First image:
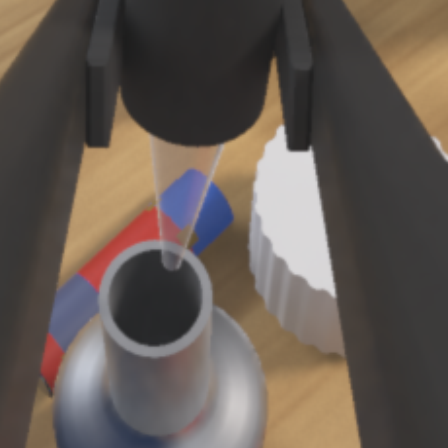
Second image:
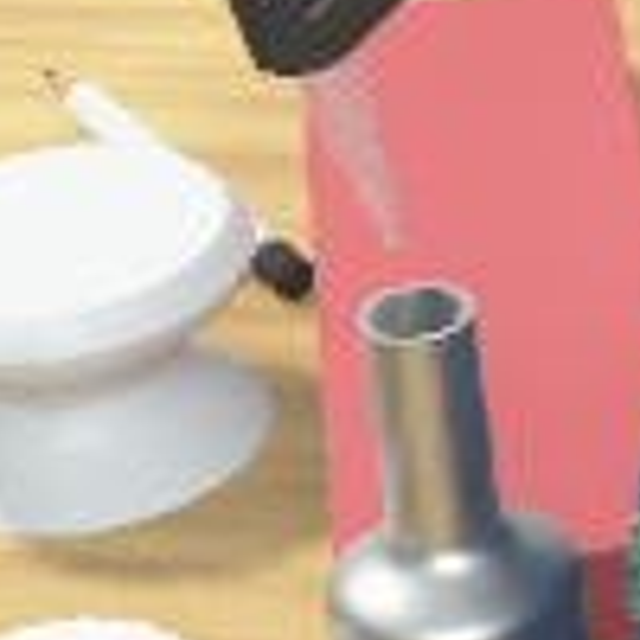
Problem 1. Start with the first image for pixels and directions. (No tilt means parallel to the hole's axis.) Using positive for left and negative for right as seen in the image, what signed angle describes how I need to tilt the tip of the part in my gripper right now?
-5°
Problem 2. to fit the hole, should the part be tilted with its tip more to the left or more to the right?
right
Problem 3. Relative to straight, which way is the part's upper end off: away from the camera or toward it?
Its upper end is off away from the camera.
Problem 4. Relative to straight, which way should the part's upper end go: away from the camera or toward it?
Its upper end should go toward the camera.
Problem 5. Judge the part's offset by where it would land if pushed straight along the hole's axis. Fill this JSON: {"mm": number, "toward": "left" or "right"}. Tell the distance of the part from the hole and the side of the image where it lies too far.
{"mm": 2.2, "toward": "right"}
